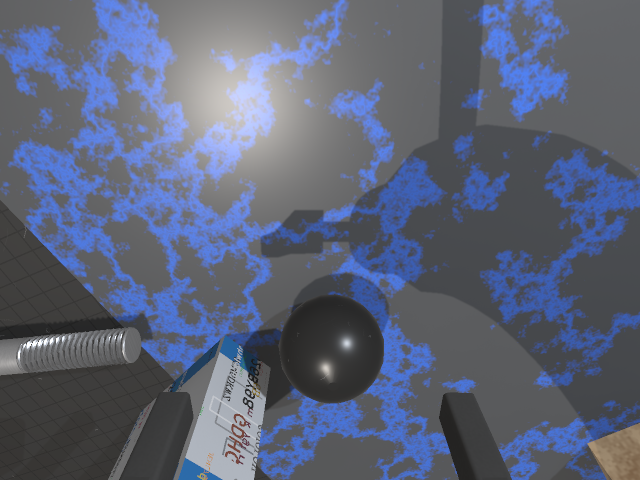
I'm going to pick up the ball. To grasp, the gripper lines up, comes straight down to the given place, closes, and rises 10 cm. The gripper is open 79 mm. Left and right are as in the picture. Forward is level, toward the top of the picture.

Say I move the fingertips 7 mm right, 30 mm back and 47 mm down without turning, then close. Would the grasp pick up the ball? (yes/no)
no

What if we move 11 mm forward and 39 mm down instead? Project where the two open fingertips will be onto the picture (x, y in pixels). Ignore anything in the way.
(216, 305) and (416, 306)

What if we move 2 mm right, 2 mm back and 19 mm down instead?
(213, 368) and (431, 369)

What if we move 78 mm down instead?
(236, 279) and (397, 280)

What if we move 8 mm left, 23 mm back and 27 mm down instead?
(199, 393) and (395, 394)

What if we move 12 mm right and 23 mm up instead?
(213, 473) and (508, 473)

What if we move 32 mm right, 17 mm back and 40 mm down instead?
(300, 359) and (485, 360)

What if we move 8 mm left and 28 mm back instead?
(180, 464) and (407, 464)
